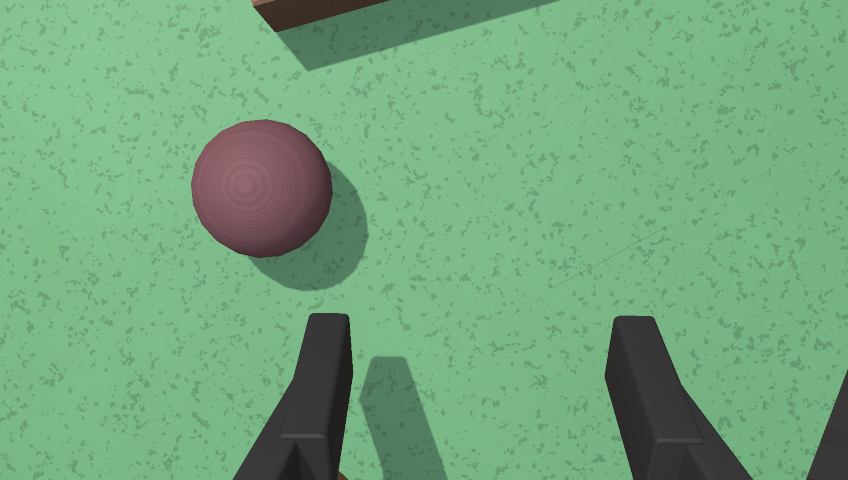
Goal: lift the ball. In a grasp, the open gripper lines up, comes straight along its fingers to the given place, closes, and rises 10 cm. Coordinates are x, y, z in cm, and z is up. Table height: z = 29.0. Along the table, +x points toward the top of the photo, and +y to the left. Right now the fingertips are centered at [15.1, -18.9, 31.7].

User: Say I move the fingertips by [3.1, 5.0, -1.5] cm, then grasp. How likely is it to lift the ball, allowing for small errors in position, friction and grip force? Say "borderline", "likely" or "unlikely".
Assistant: likely

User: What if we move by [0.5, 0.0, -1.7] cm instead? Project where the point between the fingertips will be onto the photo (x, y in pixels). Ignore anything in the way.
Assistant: [475, 316]

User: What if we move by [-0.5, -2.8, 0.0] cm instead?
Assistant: [598, 367]

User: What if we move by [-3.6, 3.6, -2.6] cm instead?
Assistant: [342, 461]

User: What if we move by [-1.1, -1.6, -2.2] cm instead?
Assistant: [535, 373]
